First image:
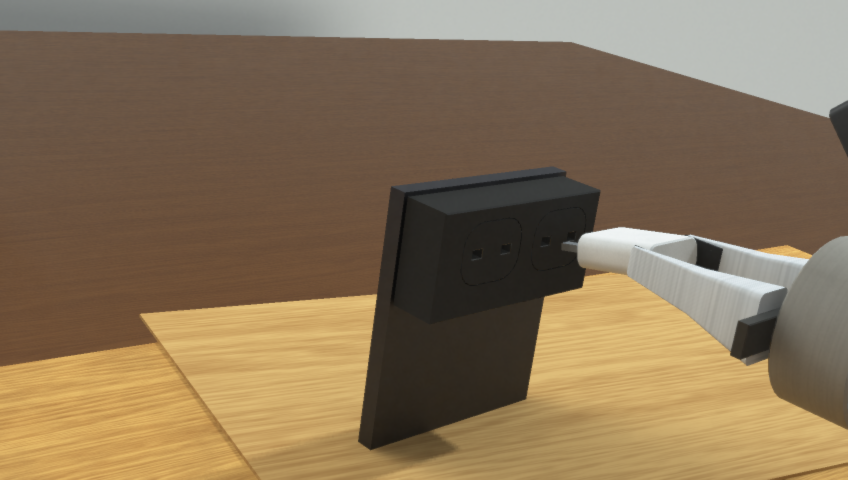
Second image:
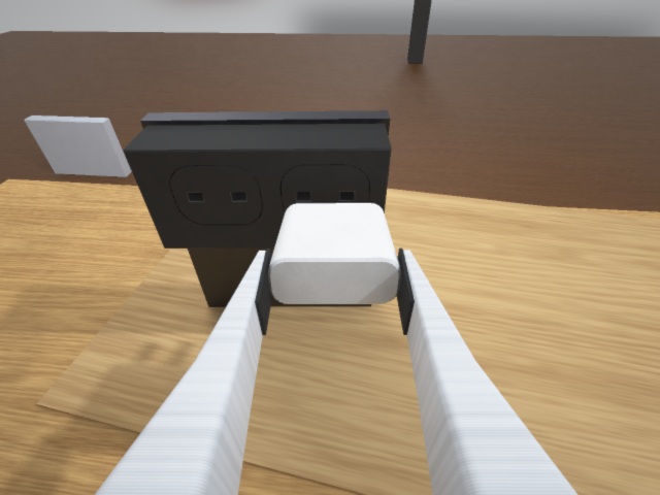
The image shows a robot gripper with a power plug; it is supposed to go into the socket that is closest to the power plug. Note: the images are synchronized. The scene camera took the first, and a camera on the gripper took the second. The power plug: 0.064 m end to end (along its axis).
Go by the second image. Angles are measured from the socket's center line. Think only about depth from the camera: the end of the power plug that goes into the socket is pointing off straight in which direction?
Away from the camera
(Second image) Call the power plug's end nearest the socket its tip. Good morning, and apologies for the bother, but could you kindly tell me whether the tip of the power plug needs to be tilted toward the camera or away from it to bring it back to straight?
Toward
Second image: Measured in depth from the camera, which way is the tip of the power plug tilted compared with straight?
Away from the camera
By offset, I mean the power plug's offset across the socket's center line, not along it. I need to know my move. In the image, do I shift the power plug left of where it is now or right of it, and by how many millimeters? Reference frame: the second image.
Left of it, 4.5 mm
